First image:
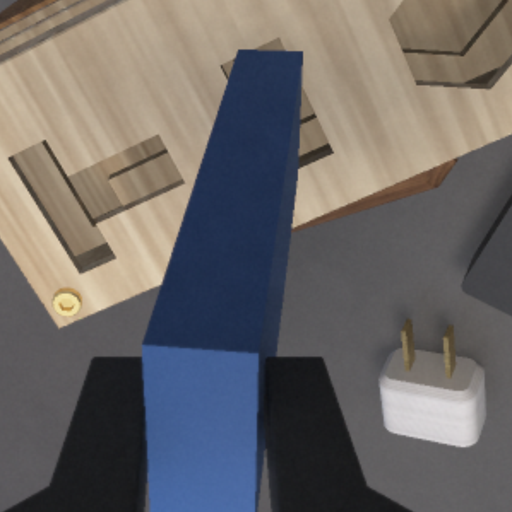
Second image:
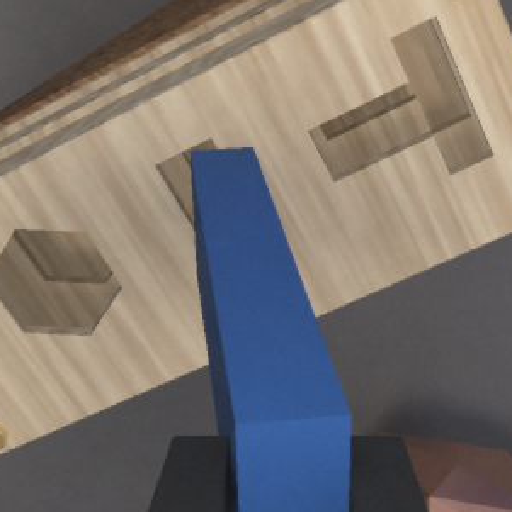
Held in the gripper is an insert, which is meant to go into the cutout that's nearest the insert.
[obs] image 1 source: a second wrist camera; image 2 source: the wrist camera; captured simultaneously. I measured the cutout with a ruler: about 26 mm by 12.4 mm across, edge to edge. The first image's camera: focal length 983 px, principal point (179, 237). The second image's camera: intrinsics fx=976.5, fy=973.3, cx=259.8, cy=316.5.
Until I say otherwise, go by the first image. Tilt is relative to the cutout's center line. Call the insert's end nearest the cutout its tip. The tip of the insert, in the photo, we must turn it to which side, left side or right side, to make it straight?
left
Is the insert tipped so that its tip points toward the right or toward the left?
Its tip points toward the right.
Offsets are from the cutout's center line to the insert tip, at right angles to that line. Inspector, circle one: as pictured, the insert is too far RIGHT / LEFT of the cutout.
Left
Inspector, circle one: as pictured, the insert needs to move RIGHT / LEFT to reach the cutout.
Right
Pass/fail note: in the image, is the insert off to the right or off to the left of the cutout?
Off to the left
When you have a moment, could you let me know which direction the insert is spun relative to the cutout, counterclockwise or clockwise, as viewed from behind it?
Clockwise
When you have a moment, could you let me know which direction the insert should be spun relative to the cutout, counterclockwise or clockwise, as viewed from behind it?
Counterclockwise
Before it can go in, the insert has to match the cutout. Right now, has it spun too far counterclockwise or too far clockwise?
clockwise
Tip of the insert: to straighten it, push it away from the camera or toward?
Away
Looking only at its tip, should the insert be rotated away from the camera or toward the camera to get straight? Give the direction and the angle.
Away from the camera, 2°
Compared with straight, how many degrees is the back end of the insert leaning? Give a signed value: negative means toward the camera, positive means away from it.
+2°
